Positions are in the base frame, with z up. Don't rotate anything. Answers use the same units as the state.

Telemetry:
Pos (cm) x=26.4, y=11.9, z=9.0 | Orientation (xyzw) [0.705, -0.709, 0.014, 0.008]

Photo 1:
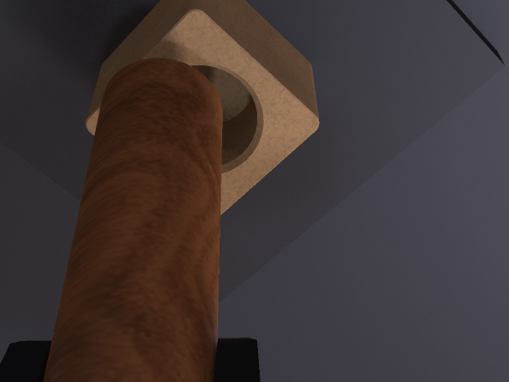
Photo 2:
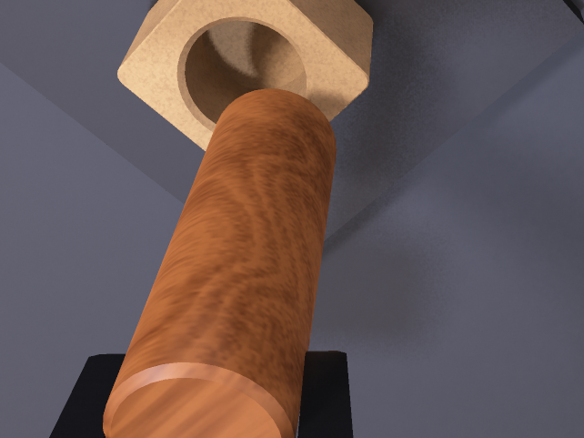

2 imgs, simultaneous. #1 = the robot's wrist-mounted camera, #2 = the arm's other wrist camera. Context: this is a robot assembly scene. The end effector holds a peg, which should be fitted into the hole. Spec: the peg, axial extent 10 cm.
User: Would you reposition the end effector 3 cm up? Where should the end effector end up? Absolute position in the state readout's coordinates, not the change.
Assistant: x=26.4, y=11.9, z=12.0
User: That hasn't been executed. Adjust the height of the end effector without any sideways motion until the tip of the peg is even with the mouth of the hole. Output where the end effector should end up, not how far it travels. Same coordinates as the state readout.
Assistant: x=26.4, y=11.9, z=7.8
